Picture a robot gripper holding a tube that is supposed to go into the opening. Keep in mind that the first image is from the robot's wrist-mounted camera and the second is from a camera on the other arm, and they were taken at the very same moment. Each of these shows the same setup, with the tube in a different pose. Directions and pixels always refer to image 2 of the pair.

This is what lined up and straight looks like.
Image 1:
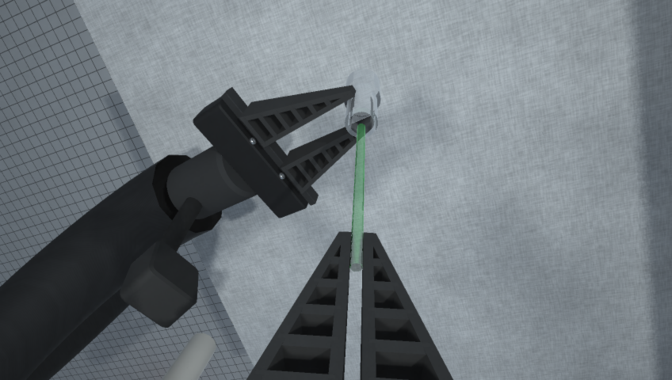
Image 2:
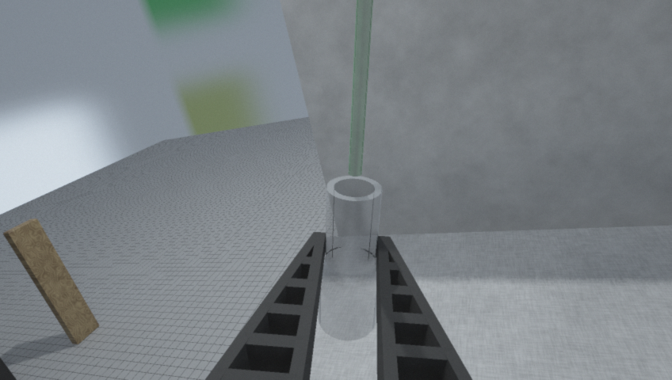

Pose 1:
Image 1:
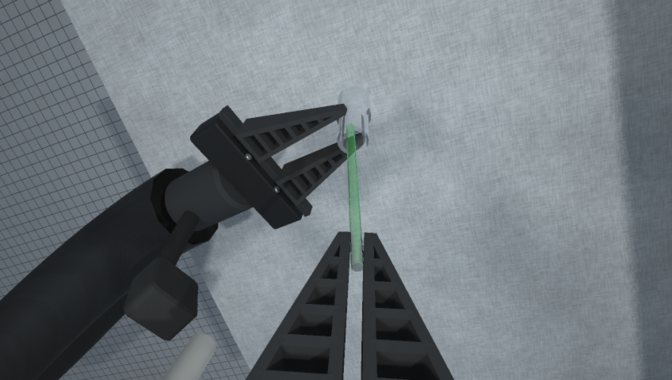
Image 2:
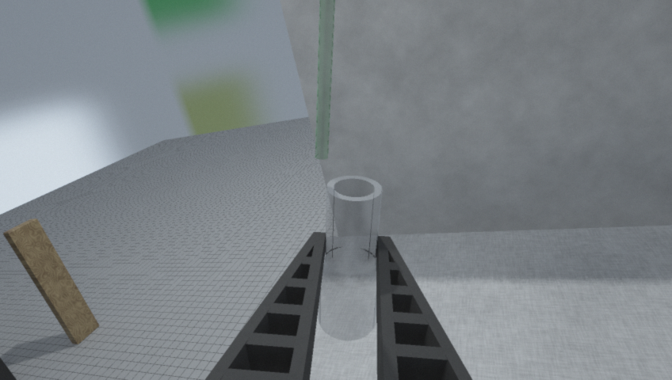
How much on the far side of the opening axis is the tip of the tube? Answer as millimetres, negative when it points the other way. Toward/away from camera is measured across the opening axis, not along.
+6.4
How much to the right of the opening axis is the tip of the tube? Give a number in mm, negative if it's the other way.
-11.9
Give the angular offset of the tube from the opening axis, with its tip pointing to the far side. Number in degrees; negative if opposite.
-2
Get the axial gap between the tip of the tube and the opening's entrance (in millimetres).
8.4 mm

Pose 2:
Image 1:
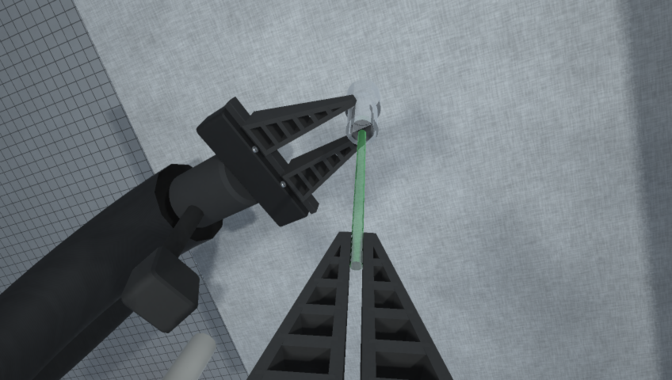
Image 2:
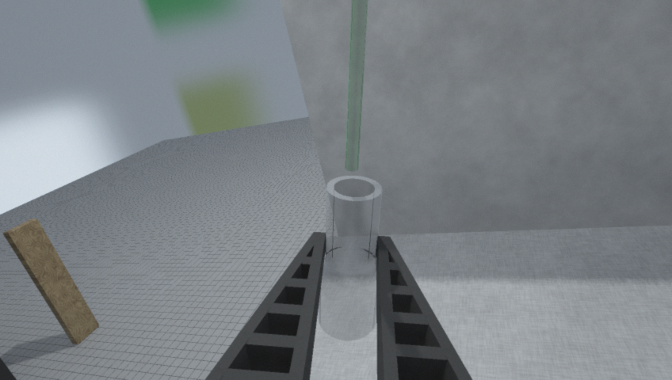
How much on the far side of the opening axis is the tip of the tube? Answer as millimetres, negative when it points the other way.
+0.9
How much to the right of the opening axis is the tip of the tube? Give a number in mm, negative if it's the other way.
-1.3
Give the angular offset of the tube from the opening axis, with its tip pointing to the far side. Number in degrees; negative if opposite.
0
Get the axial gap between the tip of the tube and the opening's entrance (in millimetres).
6.8 mm

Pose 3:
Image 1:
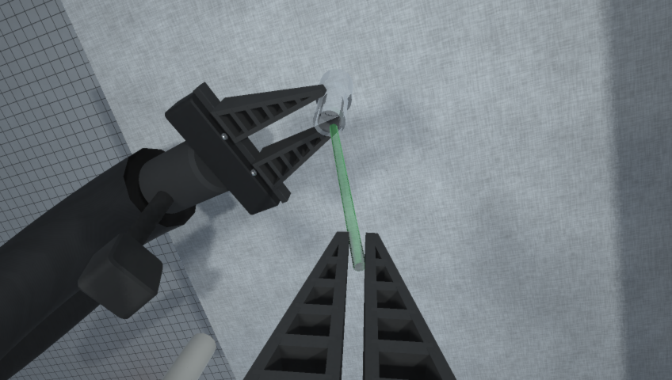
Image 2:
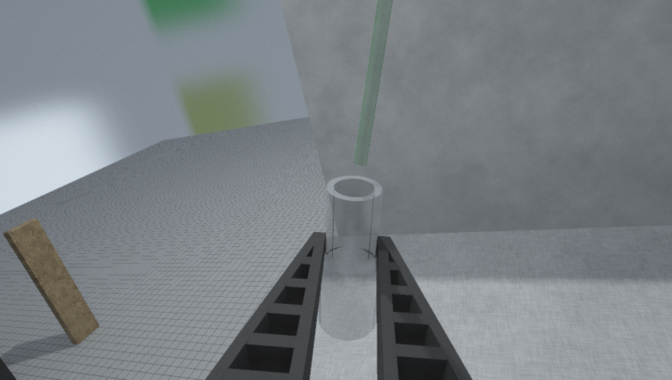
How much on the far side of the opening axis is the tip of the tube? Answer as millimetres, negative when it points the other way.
+2.6
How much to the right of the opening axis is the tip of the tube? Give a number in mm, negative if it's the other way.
+1.6
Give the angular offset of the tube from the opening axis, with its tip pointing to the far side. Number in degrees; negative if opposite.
-8
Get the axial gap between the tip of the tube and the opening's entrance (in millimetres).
8.0 mm
